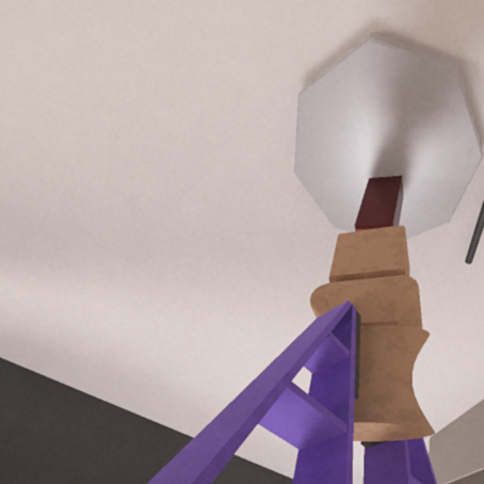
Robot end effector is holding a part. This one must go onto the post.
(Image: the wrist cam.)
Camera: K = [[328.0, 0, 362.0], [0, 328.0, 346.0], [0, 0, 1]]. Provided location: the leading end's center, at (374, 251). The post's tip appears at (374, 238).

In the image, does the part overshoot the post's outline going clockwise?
No.

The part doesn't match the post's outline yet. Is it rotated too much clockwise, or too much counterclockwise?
It's rotated too much counterclockwise.

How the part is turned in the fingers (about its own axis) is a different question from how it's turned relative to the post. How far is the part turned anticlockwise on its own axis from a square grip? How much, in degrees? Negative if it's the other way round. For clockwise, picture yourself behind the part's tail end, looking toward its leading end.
-23

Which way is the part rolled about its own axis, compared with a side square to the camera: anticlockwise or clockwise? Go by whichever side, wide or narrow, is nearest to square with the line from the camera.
Anticlockwise

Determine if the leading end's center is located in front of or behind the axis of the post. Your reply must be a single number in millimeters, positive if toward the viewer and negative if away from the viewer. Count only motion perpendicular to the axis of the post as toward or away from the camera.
5.4

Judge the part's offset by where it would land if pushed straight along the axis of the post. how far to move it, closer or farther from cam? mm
farther, 5.4 mm

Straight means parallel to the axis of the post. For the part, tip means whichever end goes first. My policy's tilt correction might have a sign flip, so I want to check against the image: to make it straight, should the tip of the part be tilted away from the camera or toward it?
The tip should be tilted toward the camera.
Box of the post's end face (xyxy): [356, 228, 392, 247]
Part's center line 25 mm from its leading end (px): (369, 308)
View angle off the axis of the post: 37°
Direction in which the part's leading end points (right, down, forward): [0.08, -0.80, 0.60]
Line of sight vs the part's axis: 37°
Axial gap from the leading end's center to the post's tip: 13.9 mm
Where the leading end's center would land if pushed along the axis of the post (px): (380, 225)
